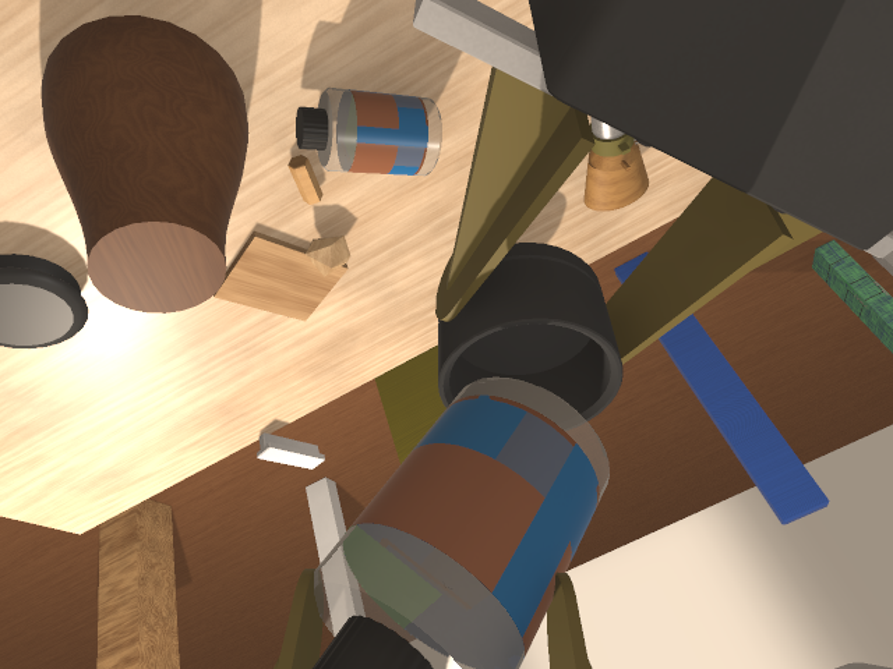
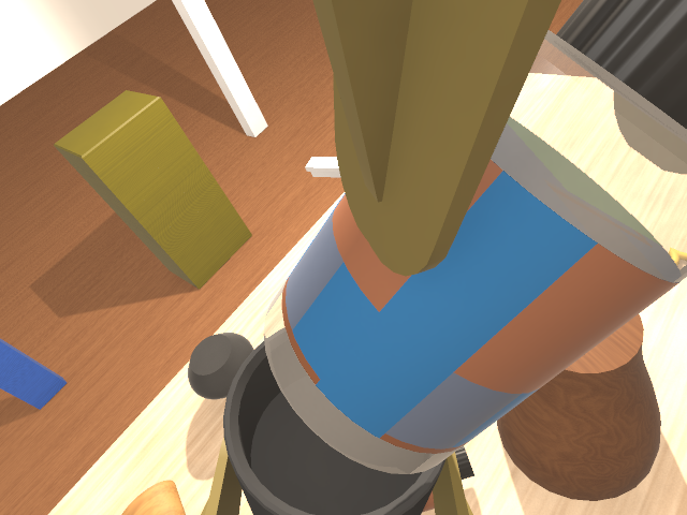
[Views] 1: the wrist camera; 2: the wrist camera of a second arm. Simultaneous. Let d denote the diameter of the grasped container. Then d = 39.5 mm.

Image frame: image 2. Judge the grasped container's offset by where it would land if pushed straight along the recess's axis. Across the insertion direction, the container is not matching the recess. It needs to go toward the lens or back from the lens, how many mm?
Back from the lens, 2.5 mm.
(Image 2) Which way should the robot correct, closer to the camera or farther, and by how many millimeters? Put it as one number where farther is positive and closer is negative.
+2.5 mm
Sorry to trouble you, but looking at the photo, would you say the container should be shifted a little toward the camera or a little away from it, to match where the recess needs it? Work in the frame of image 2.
away
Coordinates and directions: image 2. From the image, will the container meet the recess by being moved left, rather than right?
Yes
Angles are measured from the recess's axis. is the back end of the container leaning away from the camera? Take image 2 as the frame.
yes
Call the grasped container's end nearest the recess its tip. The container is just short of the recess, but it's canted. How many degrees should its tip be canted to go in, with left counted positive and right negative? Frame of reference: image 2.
-29°
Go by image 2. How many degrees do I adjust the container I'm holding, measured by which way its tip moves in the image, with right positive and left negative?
29°
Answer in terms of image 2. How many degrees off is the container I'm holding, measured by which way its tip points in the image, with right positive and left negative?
-29°
